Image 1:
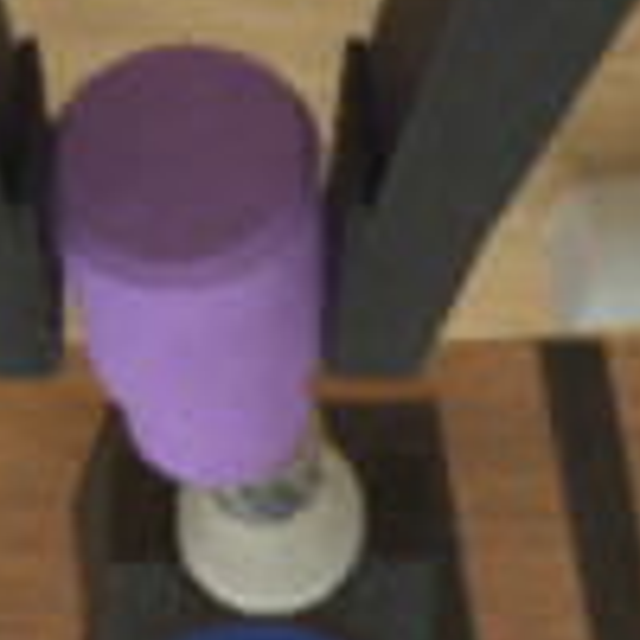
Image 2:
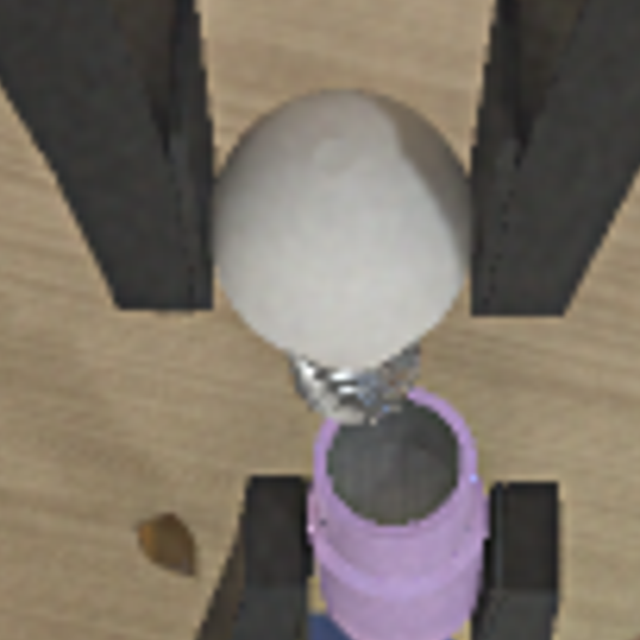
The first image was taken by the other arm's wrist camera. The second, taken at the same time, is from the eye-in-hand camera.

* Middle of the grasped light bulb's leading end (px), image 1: [260, 425]
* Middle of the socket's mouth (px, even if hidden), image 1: [216, 400]
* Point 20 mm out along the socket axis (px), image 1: [230, 486]
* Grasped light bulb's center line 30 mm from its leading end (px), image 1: [271, 534]
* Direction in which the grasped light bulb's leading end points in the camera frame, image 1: [-0.08, -0.29, -0.95]
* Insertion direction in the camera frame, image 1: [-0.08, -0.29, -0.95]
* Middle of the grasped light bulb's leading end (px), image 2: [355, 365]
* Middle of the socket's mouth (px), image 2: [394, 461]
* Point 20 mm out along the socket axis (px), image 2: [389, 376]
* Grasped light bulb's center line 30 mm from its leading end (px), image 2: [338, 194]
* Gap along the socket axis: 14.0 mm
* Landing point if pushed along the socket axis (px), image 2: [361, 425]
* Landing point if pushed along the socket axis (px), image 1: [254, 359]
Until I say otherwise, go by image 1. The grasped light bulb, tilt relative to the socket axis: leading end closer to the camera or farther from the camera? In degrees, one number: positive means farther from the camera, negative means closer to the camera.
0.0
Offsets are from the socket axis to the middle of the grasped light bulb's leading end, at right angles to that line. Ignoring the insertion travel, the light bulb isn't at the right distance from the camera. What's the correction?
Bring it closer to the camera.
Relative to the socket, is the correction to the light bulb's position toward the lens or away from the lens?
Toward the lens
